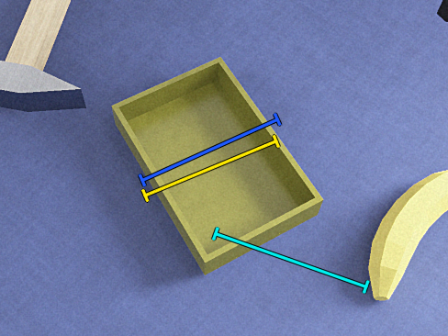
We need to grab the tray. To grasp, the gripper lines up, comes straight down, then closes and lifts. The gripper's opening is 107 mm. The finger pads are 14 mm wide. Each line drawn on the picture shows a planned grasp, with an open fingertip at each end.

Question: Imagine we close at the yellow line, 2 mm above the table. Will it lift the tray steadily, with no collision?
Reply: Yes
